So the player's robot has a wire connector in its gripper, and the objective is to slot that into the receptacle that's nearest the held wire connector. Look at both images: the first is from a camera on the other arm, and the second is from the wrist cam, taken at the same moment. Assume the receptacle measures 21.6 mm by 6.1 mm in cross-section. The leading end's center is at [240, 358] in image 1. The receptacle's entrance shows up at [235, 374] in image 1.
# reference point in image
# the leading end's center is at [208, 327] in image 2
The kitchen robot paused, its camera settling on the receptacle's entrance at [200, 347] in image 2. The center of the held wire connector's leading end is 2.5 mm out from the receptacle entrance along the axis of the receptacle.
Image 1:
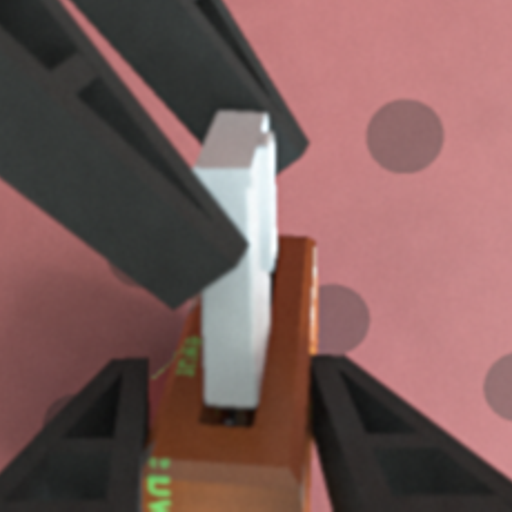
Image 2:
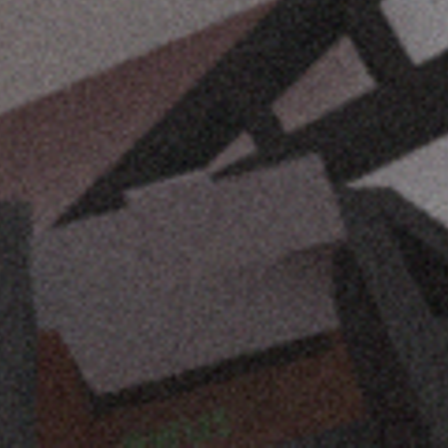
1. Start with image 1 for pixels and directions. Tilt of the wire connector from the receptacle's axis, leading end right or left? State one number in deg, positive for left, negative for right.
0
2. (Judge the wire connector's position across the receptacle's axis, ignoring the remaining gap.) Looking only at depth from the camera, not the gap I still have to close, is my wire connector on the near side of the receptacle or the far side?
It's on the near side.
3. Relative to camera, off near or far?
Near
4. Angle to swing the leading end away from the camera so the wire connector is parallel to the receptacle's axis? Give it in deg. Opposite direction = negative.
0
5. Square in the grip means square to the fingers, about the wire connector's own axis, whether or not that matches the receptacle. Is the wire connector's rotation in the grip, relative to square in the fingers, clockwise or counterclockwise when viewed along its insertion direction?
Counterclockwise
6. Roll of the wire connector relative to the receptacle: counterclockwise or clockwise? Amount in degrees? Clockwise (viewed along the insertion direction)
0 degrees
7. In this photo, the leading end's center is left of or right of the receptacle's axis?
right
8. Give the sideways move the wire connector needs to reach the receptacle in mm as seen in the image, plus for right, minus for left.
-0.6 mm
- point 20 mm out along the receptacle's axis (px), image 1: [230, 209]
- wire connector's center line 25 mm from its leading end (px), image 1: [233, 147]
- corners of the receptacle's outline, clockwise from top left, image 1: [220, 329], [268, 331], [254, 428], [197, 425]
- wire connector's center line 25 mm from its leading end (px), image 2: [182, 242]
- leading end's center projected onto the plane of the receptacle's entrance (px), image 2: [210, 334]
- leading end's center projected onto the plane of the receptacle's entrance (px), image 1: [240, 379]
